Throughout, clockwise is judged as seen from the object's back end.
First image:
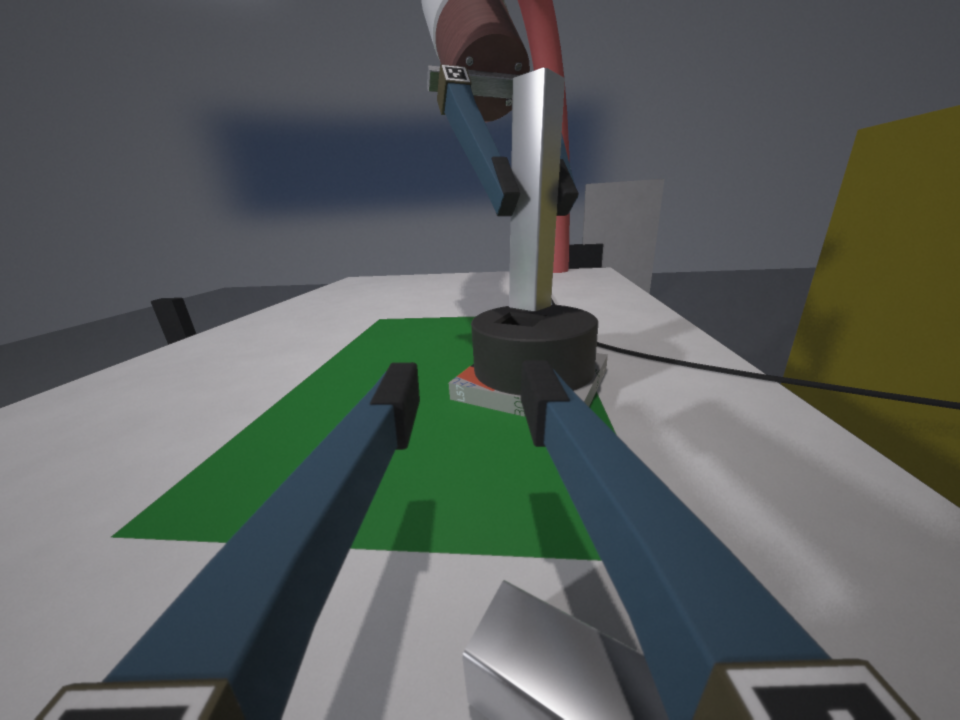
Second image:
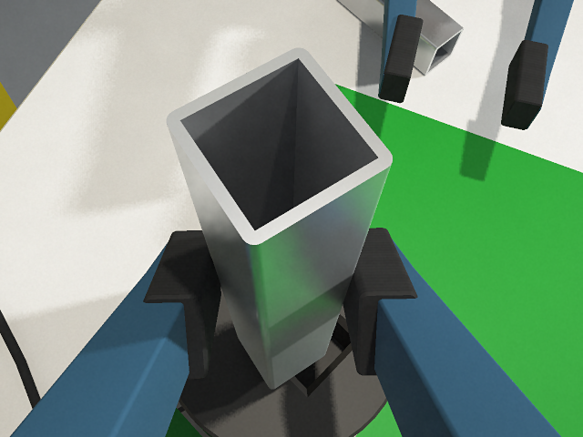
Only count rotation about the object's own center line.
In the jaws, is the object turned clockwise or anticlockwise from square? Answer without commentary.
Anticlockwise
